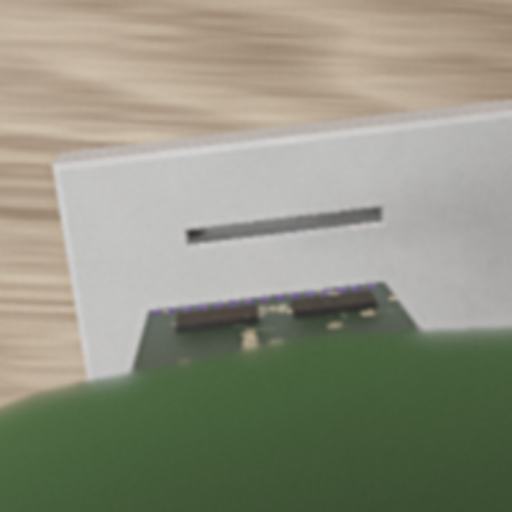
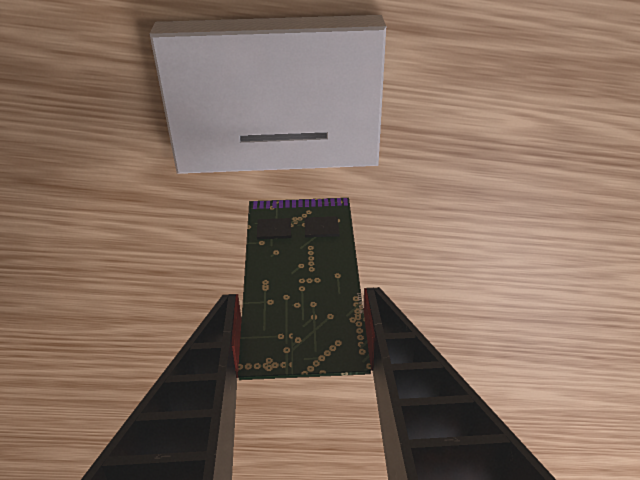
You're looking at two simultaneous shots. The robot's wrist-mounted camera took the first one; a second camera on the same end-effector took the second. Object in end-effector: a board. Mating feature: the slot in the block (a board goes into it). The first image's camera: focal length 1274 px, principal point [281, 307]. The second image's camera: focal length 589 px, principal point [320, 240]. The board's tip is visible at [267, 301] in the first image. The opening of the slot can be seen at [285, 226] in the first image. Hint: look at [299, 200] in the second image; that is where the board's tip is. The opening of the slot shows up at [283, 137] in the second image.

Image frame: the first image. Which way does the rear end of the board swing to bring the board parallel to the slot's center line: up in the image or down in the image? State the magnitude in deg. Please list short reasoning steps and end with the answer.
Tip at [267, 301]
20 mm back along its center line: [273, 333]
If it were straight, that would be at [274, 348]
The difference has a component of 14.8 px up in the image
At about 8.21 px/mm, that's 14.8 / 8.21 = 1.8 mm
Its rear end leans asin(1.8 / 20) = 5° that way, so its tip points down in the image
Answer: down, 5°

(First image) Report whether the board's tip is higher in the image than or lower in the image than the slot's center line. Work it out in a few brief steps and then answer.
Tip at [267, 301], slot at [285, 226]
Gap along the axis ≈ 41.7 mm
Pushed straight in, it lands at [257, 231]
Its miss has a component of 4.9 px down in the image
Scale that way ≈ 6.01 px/mm
Offset = 4.9 / 6.01 = 0.8 mm
Answer: lower
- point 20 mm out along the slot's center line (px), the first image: [292, 255]
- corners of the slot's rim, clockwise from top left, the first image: [186, 230], [382, 207], [384, 222], [188, 245]
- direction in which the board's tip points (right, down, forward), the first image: [-0.05, -0.19, 0.98]
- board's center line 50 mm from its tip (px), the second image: [303, 328]
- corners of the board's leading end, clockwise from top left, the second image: [249, 200], [349, 197], [348, 200], [249, 204]
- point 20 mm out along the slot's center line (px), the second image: [283, 165]
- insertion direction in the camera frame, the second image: [-0.05, -0.62, 0.78]
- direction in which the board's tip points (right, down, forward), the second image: [-0.05, -0.69, 0.72]
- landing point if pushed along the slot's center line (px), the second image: [296, 136]
